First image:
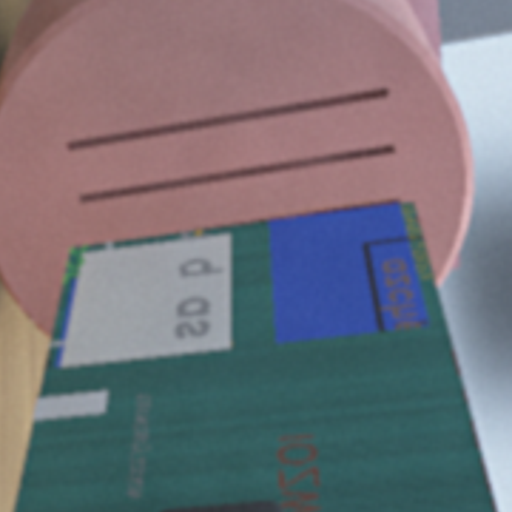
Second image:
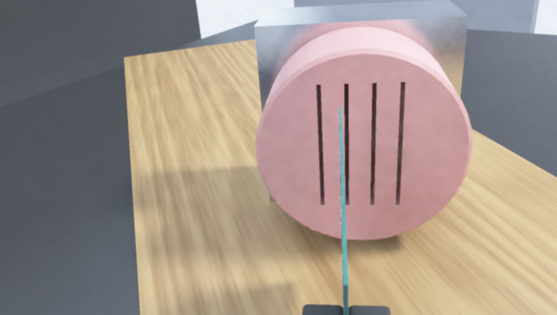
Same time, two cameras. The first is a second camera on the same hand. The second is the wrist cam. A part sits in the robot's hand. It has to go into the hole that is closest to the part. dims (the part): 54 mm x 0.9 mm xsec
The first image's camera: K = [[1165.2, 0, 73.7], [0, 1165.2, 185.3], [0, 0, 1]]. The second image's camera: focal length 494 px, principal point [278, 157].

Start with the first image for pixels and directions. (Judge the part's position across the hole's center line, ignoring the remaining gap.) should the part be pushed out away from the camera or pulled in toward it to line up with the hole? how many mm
pushed out away from the camera, 2.3 mm
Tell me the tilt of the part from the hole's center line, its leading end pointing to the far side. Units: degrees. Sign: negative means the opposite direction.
-1
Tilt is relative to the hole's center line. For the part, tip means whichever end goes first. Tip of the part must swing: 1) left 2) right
1
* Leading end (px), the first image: [237, 226]
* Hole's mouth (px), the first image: [233, 174]
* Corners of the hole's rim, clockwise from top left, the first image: [82, 194], [390, 144], [391, 153], [84, 203]
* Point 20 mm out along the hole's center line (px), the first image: [239, 233]
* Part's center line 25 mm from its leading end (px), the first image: [238, 321]
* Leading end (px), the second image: [341, 173]
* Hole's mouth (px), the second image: [346, 148]
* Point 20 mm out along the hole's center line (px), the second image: [347, 171]
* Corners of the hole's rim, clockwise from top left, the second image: [344, 85], [348, 85], [349, 203], [345, 203]
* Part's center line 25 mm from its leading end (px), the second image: [342, 213]
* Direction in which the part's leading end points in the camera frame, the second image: [0.10, -0.49, 0.87]
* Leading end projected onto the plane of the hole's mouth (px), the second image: [341, 148]
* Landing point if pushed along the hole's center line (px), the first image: [231, 163]
